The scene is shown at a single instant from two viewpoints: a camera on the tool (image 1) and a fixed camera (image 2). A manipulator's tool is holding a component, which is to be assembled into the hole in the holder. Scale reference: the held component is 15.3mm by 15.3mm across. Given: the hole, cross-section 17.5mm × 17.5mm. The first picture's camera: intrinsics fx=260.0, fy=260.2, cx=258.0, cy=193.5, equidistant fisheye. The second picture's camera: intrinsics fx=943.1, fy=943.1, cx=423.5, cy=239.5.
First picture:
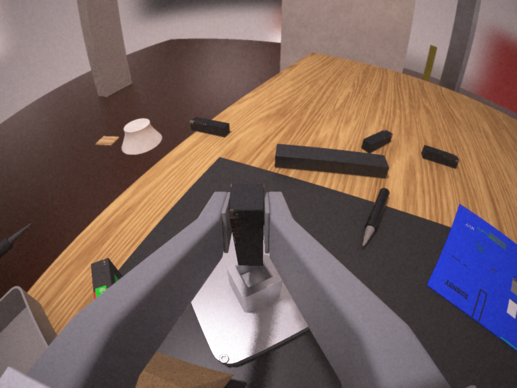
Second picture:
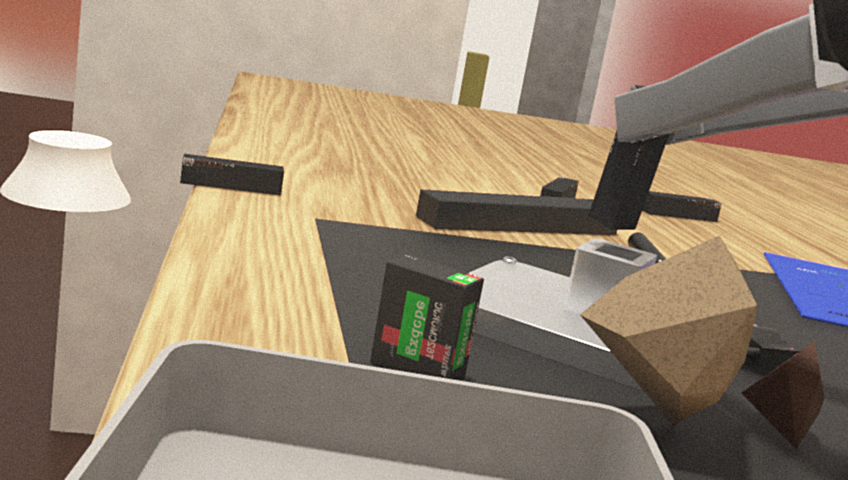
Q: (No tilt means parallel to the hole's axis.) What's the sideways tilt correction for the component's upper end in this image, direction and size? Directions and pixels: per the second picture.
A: Left, 5.7°

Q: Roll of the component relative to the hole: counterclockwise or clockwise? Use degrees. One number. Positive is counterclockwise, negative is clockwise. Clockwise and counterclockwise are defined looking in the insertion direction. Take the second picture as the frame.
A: -28.4

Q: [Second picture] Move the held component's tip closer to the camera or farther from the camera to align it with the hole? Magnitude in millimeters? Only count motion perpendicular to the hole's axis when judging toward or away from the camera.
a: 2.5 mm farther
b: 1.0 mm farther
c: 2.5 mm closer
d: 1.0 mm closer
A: c

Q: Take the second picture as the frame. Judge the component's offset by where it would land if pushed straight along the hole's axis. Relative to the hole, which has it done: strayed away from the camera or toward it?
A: away
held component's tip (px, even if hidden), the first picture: (251, 254)
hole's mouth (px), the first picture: (253, 271)
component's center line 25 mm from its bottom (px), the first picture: (249, 235)
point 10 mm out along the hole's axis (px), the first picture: (253, 263)
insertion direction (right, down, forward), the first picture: [0.00, 0.72, 0.69]
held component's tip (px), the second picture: (611, 222)
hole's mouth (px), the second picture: (617, 251)
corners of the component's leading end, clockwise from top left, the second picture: (589, 216), (612, 216), (634, 229), (610, 229)
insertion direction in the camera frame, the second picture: [-0.17, 0.95, 0.26]
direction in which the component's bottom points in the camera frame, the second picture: [-0.24, 0.90, 0.36]
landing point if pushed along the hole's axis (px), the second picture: (606, 247)
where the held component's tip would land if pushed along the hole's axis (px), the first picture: (251, 264)

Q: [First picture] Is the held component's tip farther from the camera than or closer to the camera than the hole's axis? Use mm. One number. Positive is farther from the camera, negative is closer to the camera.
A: 5.6

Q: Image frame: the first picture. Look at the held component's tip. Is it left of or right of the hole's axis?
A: left

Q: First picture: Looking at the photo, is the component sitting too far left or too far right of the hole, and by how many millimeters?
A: Too far left, 1.3 mm
